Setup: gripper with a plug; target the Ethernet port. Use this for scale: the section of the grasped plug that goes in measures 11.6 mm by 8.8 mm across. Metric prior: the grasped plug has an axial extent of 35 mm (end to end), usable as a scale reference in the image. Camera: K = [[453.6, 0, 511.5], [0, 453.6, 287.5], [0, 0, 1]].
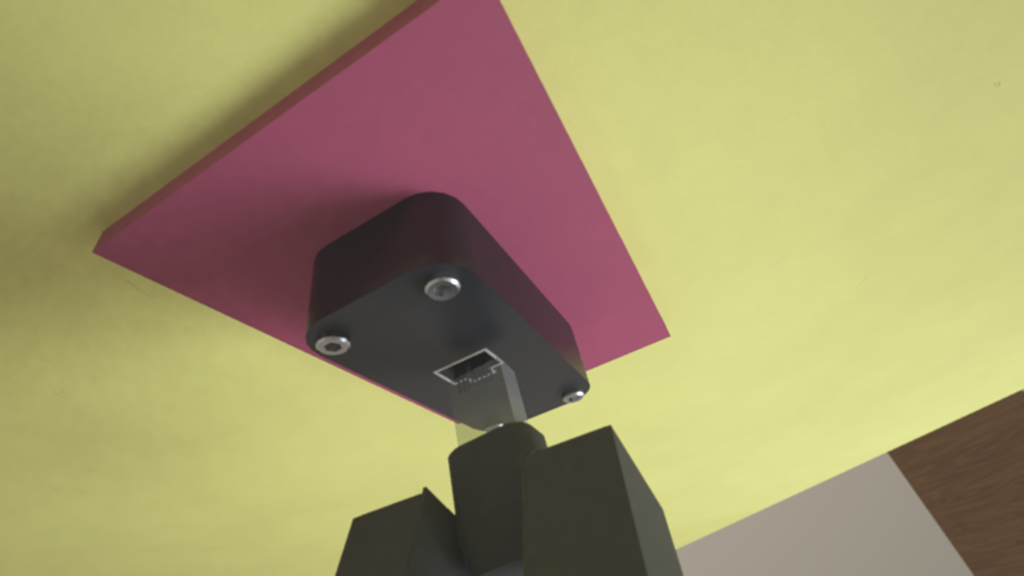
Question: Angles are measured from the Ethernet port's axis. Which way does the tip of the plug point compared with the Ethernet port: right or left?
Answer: Left
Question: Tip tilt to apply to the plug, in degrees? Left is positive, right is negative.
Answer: -2.3°
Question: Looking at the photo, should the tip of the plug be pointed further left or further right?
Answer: It should be pointed further right.
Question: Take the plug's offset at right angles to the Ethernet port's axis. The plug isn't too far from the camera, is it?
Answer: No, it isn't.
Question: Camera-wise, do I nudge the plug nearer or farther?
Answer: farther
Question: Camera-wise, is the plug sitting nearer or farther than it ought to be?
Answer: nearer
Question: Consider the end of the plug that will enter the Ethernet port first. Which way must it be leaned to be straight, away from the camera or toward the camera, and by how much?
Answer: Toward the camera, 5.9°
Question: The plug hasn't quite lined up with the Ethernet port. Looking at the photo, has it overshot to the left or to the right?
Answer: It has overshot to the right.
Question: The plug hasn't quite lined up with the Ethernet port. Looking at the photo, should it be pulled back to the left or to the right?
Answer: It should be pulled back to the left.
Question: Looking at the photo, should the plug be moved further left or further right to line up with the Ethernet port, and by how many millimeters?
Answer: Further left, 2.2 mm
